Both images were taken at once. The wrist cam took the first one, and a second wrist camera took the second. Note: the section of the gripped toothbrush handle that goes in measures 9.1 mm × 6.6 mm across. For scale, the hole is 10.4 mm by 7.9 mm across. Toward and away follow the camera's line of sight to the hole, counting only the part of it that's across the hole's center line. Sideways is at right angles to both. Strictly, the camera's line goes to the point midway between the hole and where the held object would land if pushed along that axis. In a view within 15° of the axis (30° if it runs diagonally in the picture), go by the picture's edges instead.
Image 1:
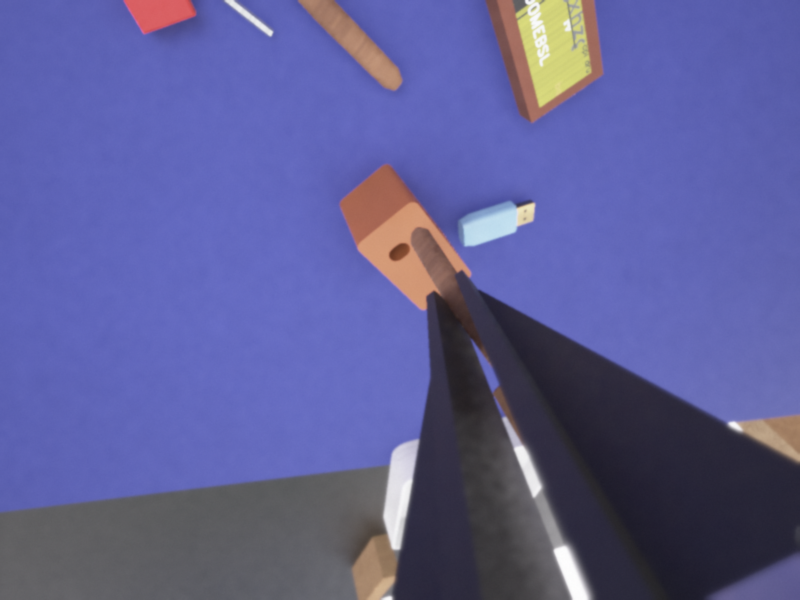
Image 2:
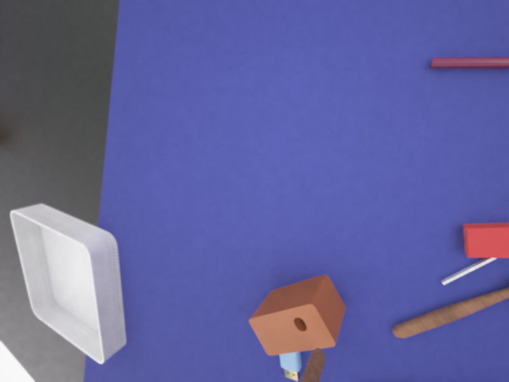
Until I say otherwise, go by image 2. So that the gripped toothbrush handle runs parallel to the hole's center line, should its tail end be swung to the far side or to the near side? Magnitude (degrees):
0 deg
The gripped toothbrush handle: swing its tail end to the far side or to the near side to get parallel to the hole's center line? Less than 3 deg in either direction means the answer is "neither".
neither
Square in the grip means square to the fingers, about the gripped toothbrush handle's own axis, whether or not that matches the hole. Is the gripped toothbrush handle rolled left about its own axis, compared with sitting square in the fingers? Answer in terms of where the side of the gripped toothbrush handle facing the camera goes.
yes
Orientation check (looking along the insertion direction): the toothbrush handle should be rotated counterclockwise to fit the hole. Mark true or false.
False
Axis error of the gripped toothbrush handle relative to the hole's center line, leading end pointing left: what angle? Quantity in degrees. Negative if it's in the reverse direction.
0
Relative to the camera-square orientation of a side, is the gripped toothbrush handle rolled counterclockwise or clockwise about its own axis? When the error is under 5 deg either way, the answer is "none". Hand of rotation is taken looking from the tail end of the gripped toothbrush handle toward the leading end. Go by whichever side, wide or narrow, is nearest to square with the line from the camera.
clockwise
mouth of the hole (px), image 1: (399, 252)
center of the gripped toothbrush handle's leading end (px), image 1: (416, 232)
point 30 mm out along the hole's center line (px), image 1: (422, 294)
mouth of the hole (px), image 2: (300, 324)
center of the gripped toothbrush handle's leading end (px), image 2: (320, 351)
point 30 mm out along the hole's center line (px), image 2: (283, 359)
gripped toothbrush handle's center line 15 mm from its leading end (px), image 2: (313, 372)
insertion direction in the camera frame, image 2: [0.45, -0.25, 0.85]
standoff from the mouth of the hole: 11.8 mm
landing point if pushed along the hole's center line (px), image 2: (324, 338)
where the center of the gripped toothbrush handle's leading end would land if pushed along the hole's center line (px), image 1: (407, 217)
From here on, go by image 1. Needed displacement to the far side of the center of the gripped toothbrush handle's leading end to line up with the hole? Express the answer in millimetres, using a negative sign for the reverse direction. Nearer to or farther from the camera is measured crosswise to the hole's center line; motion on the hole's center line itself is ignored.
13.6
